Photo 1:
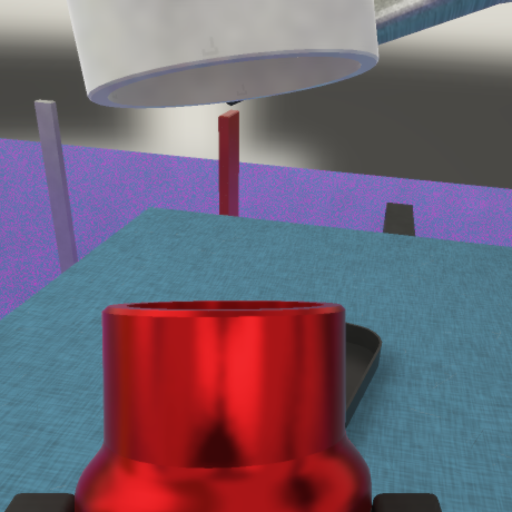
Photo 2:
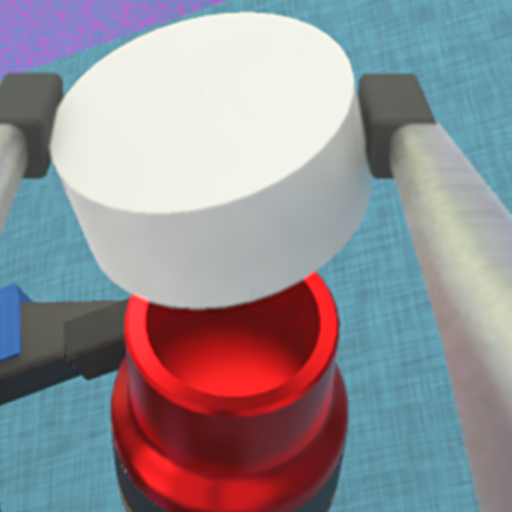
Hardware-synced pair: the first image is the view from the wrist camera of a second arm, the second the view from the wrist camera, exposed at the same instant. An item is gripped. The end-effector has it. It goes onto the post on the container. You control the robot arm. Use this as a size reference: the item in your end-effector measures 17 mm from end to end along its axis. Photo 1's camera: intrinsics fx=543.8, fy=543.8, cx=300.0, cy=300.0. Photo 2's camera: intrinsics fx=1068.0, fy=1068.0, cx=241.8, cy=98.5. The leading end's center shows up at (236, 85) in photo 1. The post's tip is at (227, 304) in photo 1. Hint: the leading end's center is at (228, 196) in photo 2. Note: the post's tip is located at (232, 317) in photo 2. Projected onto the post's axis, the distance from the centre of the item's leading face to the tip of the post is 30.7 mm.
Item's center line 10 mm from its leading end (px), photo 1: (224, 6)
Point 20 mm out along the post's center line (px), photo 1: (226, 164)
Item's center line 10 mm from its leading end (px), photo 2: (211, 142)
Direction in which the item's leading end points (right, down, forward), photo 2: [0.21, 0.77, 0.60]
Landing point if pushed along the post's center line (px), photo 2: (224, 327)
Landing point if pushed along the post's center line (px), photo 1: (237, 304)
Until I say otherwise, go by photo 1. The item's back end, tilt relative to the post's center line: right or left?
Left
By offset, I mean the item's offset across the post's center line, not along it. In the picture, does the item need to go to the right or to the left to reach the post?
It needs to go to the left.
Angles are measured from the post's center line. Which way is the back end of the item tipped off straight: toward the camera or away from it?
The back end is tipped toward the camera.
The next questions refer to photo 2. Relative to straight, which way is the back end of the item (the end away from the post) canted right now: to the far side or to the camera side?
Far side
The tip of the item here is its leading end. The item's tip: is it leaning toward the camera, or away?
toward
